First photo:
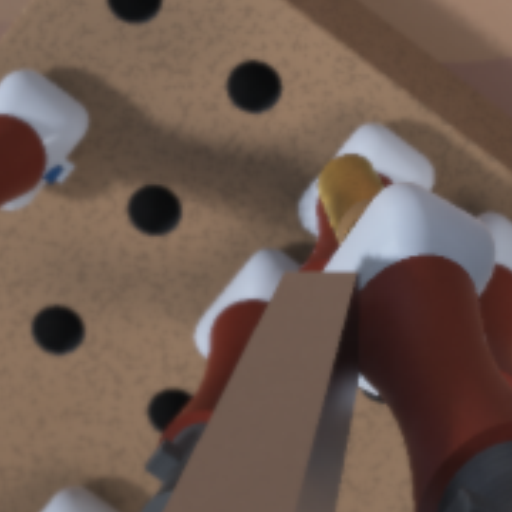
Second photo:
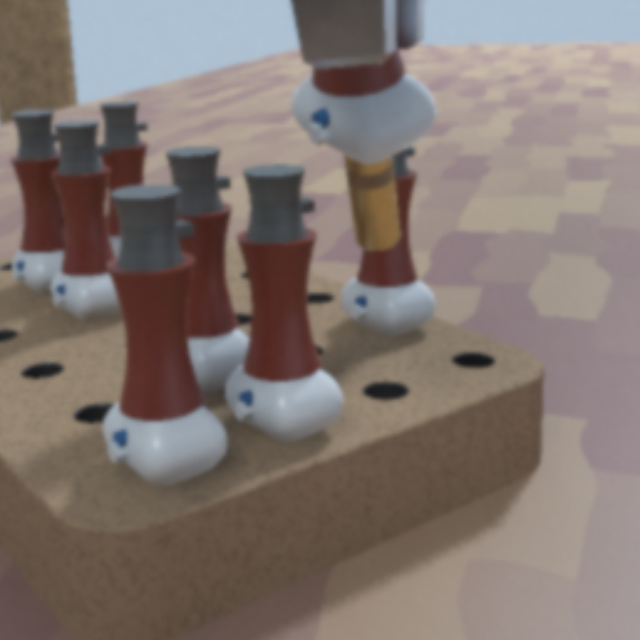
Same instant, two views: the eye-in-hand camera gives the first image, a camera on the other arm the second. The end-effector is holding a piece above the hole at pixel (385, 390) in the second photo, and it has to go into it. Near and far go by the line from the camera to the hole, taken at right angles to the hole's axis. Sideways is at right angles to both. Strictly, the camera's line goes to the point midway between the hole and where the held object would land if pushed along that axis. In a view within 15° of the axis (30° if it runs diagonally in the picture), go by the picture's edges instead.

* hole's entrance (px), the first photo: [254, 87]
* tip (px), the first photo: [346, 180]
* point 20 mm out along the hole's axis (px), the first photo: [212, 154]
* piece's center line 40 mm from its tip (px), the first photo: [469, 440]
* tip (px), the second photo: [377, 238]
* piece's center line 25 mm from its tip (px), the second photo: [358, 78]
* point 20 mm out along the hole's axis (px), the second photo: [384, 275]
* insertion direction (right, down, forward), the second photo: [0.03, 0.96, 0.26]
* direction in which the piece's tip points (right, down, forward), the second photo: [0.14, 0.80, 0.58]
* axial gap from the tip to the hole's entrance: 31.1 mm
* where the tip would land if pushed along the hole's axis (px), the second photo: [380, 439]
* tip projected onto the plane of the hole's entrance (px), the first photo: [382, 69]
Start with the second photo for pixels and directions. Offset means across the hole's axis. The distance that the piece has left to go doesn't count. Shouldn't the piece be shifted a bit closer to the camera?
No
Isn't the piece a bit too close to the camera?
Yes
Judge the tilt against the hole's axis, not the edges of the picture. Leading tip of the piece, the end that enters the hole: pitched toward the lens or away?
Away
